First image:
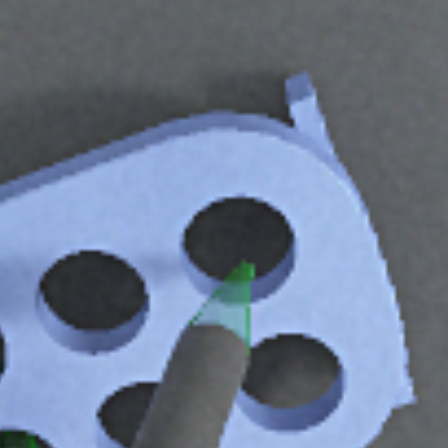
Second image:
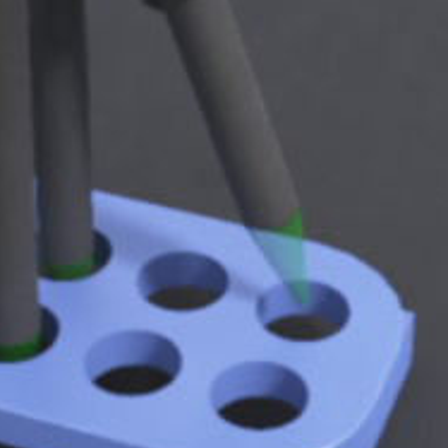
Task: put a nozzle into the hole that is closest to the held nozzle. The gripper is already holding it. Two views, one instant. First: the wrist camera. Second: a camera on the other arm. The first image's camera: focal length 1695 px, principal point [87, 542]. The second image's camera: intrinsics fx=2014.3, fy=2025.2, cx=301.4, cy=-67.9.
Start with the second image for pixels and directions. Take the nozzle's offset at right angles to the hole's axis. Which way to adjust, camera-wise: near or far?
Far.

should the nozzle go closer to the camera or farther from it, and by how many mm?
farther from the camera, 1.3 mm

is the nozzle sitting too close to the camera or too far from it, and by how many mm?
too close to the camera, 1.3 mm

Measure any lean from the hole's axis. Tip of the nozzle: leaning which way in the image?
Right
